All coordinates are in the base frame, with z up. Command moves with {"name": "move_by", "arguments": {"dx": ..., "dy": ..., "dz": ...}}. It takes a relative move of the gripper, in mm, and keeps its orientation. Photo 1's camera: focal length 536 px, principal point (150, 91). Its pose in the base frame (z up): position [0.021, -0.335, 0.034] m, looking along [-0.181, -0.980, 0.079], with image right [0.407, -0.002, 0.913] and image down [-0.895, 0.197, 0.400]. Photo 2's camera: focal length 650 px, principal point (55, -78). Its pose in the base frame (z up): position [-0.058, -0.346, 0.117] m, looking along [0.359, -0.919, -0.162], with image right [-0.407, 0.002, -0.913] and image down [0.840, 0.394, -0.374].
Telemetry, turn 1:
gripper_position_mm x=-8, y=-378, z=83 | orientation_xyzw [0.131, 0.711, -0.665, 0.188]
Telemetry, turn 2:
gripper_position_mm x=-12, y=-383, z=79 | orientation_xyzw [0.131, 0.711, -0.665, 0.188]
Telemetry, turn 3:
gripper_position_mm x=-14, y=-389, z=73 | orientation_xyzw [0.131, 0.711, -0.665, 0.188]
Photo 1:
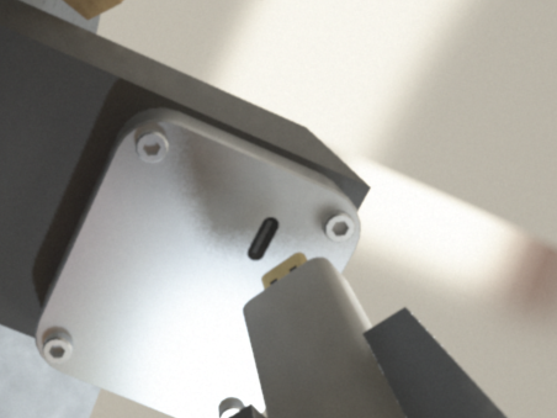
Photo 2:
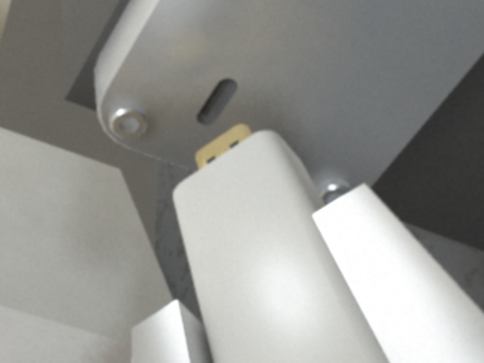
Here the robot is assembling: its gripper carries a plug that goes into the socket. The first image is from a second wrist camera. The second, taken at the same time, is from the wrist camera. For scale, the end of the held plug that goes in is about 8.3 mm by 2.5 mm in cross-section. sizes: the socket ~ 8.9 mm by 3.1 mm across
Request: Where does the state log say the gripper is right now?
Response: x=-14, y=-389, z=73
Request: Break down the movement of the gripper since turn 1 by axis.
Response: x=-6, y=-11, z=-10
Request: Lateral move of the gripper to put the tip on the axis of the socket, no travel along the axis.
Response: {"name": "move_by", "arguments": {"dx": 0, "dy": 0, "dz": -1}}
